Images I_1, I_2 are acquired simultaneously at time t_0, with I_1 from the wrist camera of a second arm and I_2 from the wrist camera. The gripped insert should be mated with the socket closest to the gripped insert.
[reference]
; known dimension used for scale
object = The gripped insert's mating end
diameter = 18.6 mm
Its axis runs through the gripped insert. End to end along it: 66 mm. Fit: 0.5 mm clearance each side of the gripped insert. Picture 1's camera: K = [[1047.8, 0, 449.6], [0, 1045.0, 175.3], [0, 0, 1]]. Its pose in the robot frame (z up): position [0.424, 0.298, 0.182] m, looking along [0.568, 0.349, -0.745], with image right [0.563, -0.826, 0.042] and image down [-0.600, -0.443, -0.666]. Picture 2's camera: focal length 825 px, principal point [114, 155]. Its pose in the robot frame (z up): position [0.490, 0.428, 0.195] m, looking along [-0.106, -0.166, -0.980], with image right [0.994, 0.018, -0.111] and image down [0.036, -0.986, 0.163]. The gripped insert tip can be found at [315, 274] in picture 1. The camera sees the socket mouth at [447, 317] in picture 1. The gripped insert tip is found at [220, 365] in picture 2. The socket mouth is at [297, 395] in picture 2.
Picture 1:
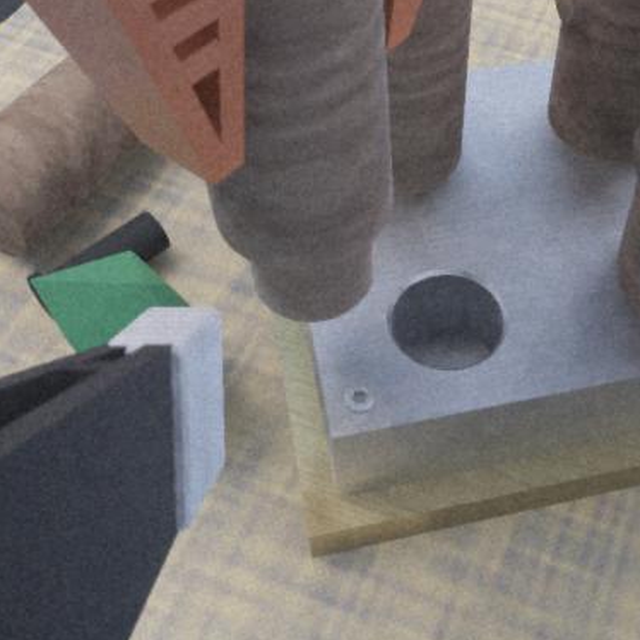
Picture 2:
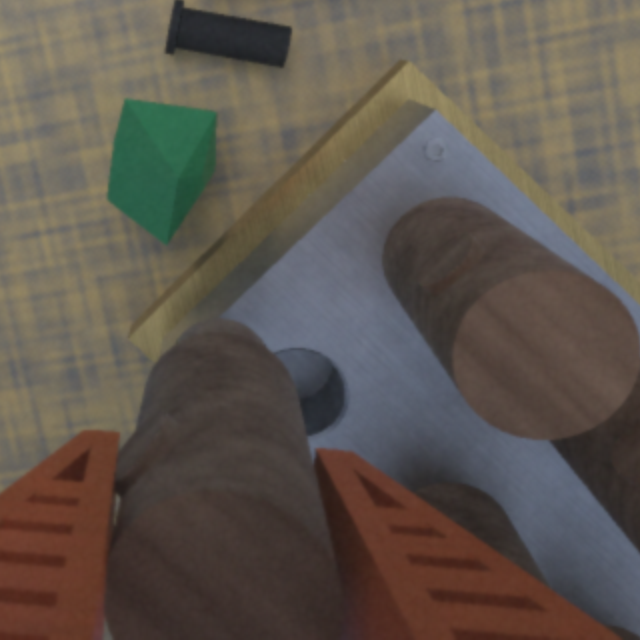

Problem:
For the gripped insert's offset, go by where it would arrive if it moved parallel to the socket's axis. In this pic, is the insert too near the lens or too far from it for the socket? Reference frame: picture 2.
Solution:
Too near
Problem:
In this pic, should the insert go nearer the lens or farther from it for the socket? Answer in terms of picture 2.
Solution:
Farther
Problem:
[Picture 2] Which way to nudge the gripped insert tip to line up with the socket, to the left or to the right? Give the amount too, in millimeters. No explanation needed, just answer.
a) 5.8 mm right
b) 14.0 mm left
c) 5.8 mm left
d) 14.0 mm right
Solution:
d
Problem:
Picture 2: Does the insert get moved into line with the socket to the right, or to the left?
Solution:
right
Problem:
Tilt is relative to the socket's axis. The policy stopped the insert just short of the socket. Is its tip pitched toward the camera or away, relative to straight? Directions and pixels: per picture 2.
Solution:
Its tip is pitched away from the camera.
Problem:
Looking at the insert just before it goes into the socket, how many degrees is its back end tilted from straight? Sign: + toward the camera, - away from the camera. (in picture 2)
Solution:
+2°
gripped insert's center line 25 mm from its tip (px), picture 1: [298, 165]
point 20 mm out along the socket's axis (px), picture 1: [452, 246]
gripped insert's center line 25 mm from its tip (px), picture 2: [220, 426]
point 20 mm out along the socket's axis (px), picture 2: [309, 443]
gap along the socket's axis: 19.8 mm
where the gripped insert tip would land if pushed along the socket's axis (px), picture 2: [218, 326]
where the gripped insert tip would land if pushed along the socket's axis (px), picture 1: [321, 344]
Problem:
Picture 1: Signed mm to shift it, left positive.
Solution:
-21.5 mm
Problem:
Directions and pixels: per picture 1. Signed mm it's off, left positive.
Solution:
21.5 mm
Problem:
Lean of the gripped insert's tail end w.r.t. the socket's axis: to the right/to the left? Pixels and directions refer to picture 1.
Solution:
left
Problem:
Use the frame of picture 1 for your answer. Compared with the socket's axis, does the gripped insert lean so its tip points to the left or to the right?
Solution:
right
